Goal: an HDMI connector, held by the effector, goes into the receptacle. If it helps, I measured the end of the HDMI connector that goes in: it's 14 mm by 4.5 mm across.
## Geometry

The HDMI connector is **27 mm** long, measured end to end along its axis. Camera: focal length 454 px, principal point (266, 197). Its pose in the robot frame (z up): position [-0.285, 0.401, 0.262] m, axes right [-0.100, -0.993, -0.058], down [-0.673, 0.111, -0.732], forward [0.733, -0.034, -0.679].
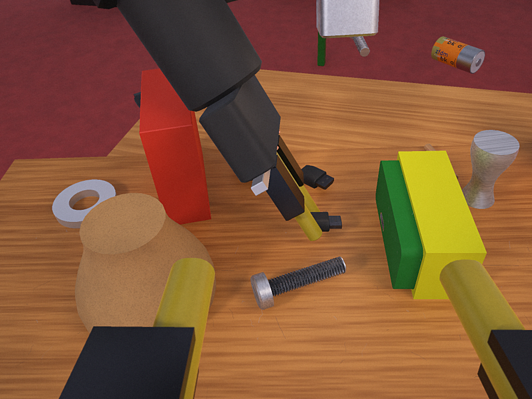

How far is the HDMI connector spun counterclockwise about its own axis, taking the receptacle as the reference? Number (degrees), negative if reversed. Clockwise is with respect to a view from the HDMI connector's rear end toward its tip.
18
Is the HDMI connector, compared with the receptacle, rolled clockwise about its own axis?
No
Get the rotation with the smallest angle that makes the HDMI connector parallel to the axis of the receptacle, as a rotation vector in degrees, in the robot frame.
[0, 0, -1]
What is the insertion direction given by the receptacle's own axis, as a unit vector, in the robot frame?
[-0.14, -0.99, 0.00]
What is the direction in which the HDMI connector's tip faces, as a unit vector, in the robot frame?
[-0.13, -0.99, 0.00]
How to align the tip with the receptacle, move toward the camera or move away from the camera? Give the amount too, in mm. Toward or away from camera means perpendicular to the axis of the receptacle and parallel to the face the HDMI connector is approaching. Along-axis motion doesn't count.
Unclear from this view: probably between 7 mm toward and 10 mm away. I'd look again from closer, or from another side.
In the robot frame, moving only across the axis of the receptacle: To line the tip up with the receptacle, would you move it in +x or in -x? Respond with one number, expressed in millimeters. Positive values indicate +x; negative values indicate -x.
0
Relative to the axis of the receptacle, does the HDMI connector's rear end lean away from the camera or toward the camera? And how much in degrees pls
0 deg
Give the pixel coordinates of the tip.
(341, 221)
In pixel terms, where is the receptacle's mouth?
(382, 220)
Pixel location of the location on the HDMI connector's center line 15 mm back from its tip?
(320, 221)
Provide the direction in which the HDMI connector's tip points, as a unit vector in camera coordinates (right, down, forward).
[1.00, -0.02, -0.06]
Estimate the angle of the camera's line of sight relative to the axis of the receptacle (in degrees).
80 deg
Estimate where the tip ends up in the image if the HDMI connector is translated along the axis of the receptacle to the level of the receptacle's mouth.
(382, 221)
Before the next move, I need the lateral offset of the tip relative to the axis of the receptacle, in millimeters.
0 mm
